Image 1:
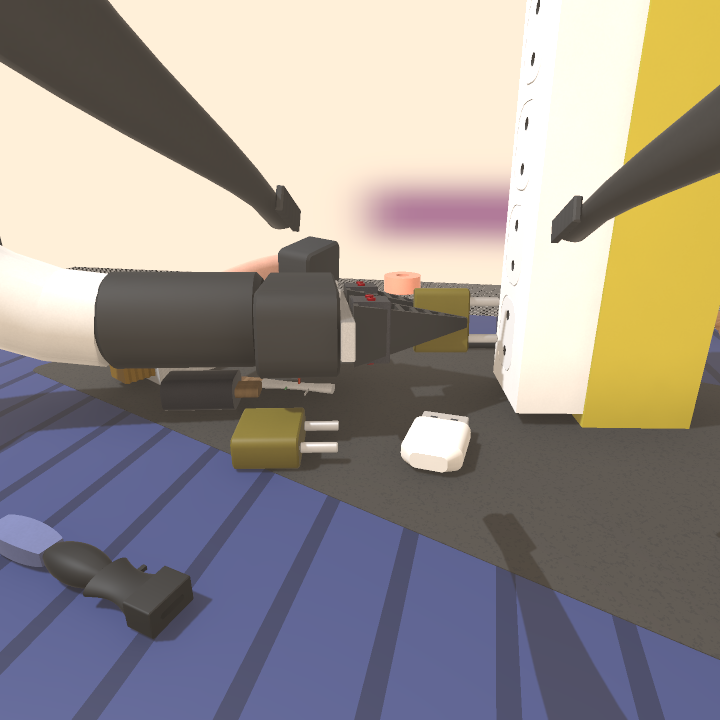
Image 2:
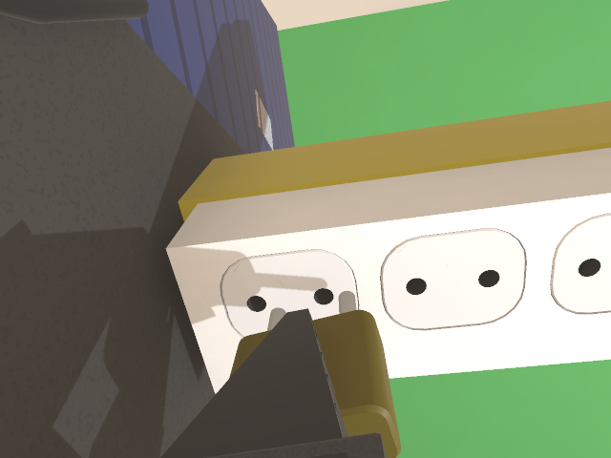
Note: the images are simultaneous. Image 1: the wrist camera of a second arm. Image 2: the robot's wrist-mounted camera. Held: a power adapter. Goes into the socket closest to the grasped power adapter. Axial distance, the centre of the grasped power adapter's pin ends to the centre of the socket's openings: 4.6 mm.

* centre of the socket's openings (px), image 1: [506, 332]
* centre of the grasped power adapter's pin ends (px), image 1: [497, 320]
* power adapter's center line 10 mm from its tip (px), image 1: [478, 320]
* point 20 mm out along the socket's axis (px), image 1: [467, 332]
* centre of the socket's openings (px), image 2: [289, 300]
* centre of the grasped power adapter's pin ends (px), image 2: [312, 304]
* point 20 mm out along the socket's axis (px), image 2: [283, 349]
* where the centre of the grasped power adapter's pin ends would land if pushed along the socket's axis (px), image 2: [312, 295]
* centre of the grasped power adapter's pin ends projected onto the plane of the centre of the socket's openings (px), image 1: [507, 320]
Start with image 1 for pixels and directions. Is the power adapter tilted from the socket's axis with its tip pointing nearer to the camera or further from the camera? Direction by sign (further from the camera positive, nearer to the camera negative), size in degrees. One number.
0
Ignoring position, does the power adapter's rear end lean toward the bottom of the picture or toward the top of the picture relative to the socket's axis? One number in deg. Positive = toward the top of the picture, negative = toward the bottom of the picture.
0
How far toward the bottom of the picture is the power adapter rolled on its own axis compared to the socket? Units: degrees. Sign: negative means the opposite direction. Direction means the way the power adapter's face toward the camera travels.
-9
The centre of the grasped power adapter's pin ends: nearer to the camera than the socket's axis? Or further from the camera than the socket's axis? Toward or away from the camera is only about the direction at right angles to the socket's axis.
nearer
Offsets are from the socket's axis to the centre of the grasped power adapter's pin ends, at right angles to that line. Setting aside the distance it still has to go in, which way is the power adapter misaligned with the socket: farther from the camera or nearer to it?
Nearer
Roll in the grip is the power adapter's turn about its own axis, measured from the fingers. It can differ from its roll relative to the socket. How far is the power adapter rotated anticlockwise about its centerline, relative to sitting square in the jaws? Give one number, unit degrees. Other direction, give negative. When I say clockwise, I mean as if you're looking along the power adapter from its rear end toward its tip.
4
